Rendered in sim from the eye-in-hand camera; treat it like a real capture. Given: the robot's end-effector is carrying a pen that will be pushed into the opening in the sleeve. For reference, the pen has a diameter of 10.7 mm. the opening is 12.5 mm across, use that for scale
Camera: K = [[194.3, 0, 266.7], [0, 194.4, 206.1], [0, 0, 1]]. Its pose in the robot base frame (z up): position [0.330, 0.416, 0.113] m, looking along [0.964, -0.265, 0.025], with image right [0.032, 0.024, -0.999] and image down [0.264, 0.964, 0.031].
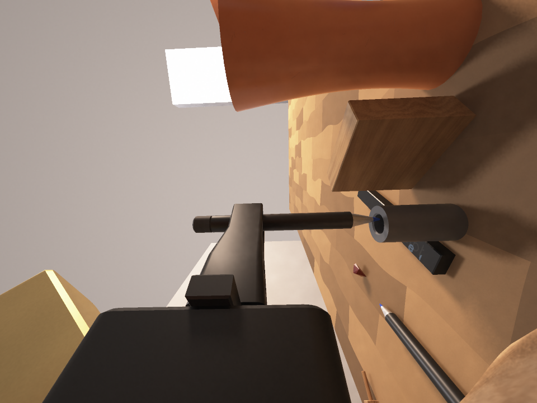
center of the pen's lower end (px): (379, 219)
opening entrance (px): (377, 224)
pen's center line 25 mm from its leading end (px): (339, 220)
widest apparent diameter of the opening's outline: 20 px
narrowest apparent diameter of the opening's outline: 10 px
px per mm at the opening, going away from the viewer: 0.8
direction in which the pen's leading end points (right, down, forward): [1.00, -0.03, -0.02]
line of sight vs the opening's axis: 62°
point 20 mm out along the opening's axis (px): (346, 224)

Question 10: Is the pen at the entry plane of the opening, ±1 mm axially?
yes
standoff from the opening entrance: 0.01 cm
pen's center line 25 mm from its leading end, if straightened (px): (339, 220)
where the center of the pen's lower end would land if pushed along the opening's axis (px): (379, 219)

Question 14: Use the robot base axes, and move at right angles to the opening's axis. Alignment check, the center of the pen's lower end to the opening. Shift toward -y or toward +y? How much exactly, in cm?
0.25 cm +y

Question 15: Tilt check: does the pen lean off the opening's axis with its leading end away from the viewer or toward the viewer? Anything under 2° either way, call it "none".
none

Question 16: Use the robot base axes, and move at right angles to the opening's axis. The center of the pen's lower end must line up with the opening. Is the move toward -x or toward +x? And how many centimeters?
0.33 cm +x

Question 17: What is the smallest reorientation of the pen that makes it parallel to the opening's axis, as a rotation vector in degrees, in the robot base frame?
[0, 0, 0]

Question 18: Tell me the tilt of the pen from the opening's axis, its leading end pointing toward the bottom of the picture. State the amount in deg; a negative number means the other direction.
0

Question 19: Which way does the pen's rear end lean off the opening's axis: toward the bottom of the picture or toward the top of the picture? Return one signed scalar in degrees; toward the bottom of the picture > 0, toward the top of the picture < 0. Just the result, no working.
0

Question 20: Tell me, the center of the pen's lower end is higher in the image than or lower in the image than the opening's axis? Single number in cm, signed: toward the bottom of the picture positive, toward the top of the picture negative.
-0.30

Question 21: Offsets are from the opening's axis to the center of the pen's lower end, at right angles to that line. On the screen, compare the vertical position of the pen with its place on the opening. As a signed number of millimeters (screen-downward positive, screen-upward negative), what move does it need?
+3.0 mm

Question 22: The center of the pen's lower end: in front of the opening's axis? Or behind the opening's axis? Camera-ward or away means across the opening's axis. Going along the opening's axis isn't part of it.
in front

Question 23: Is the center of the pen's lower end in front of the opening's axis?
yes
